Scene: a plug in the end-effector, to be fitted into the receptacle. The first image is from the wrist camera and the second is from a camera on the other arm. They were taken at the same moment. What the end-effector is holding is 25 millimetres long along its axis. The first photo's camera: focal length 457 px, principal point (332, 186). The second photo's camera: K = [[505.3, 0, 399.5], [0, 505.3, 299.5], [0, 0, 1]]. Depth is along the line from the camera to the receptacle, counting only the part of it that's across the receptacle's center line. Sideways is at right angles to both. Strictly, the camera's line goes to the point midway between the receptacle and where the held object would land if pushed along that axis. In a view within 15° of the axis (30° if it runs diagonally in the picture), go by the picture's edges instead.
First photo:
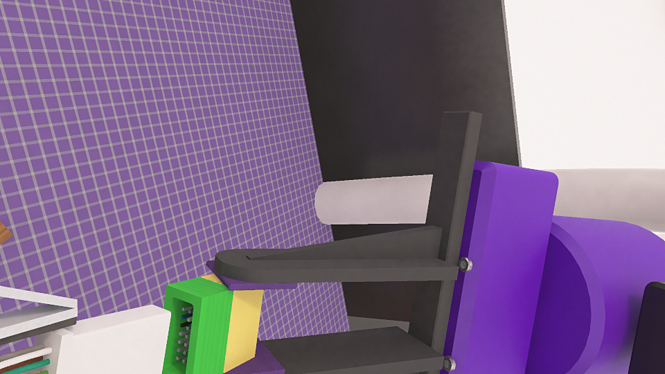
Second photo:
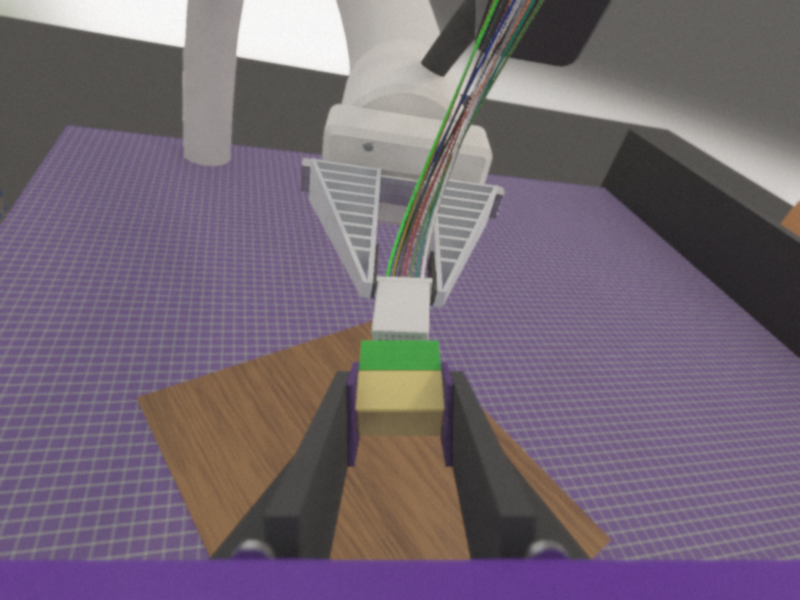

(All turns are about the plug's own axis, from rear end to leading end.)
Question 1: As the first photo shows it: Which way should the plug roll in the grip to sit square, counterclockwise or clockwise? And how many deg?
9 deg counterclockwise
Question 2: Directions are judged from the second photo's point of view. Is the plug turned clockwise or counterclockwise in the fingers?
counterclockwise
